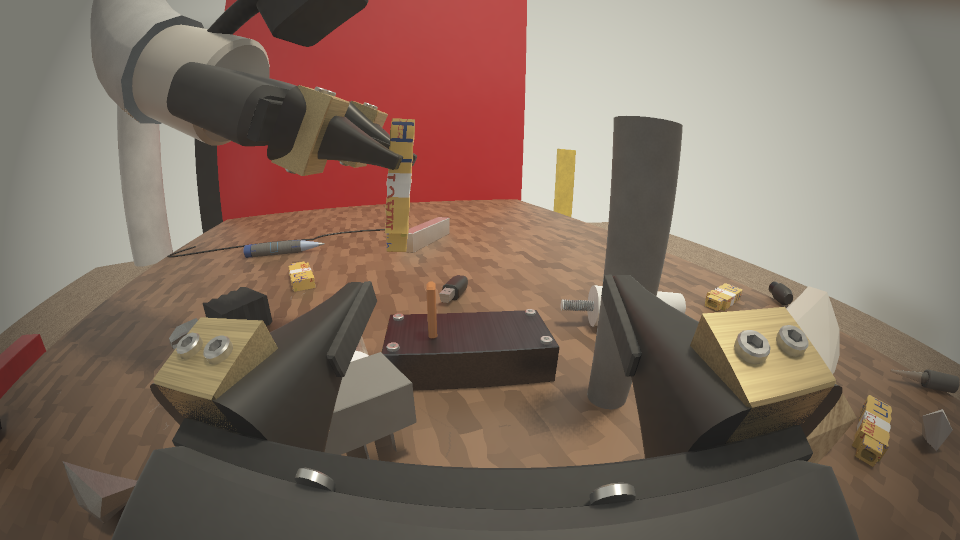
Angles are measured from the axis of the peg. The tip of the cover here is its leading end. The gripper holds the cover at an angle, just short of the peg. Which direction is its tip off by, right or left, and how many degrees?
Left, 4 degrees
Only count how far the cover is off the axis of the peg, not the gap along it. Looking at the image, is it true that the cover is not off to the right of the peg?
Yes
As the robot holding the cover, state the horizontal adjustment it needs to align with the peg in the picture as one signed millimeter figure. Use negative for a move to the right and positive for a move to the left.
-15.4 mm
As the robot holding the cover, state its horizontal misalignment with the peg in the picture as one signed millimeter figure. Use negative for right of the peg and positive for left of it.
+15.4 mm
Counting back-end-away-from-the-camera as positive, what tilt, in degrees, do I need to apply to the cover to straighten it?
-2 degrees
